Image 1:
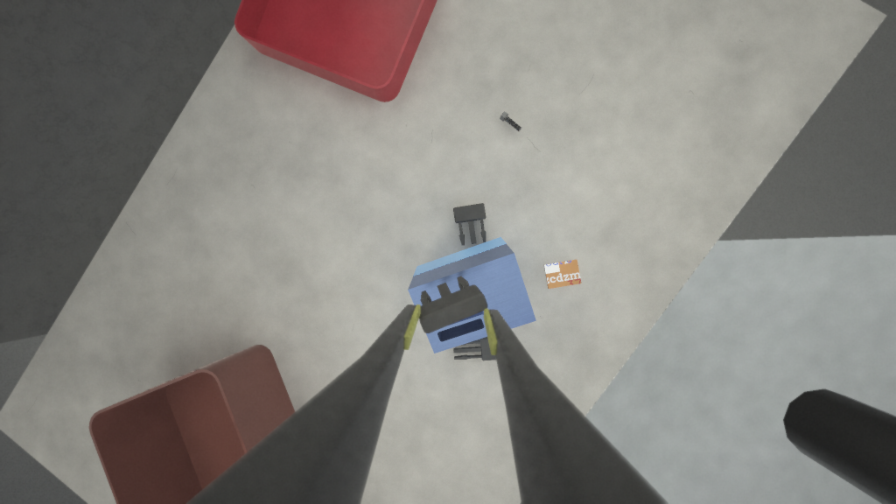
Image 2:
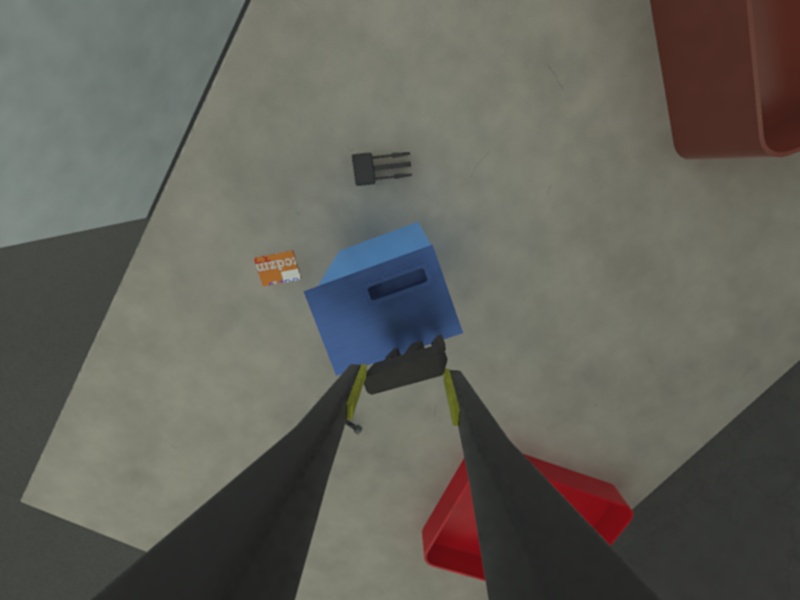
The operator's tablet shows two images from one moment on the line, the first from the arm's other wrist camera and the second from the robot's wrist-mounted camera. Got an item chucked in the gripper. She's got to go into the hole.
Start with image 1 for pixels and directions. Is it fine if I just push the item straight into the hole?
Not yet. Swing the item's rear end 9° left, pivoting on its leading end. Shift the item 10.3 mm right and 28.5 mm away from the camera. Then slide it straight in.

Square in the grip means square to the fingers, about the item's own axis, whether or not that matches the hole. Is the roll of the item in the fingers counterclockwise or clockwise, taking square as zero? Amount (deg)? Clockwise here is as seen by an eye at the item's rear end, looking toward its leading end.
Counterclockwise, 23°
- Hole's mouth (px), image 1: (460,330)
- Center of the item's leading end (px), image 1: (442,288)
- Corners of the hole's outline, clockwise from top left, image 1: (436,332), (481,318), (484,327), (440,342)
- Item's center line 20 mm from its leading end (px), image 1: (448,300)
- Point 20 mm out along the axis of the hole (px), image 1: (461,347)
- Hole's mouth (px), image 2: (397,284)
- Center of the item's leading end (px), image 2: (418,347)
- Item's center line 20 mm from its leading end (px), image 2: (410,360)
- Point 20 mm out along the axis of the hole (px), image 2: (394,288)
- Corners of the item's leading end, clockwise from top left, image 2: (392,348), (441,334), (445,345), (396,359)
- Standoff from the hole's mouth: 5.3 mm
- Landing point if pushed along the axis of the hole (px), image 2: (418,344)
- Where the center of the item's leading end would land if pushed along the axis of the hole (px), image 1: (443,285)
